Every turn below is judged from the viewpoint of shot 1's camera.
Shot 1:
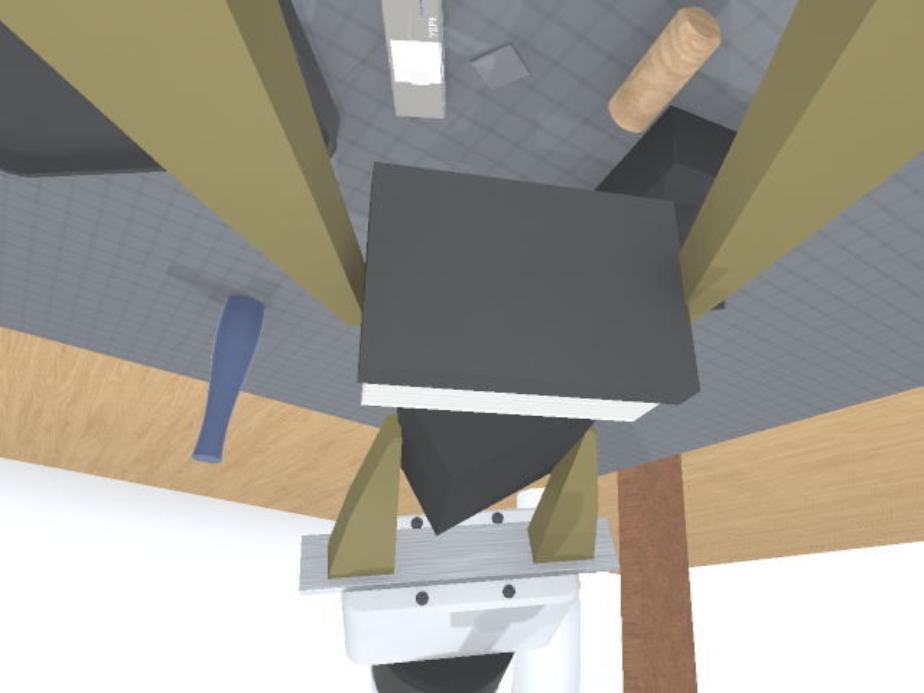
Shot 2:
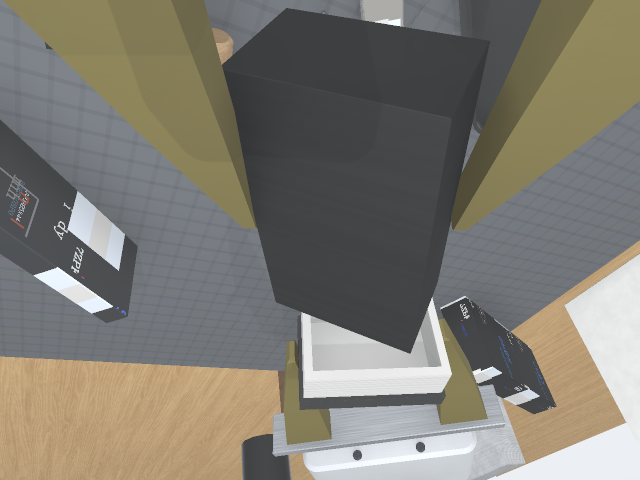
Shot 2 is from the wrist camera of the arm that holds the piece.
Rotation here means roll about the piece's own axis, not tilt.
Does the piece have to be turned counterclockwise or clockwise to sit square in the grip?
Clockwise

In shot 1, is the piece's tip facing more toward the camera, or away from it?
Toward
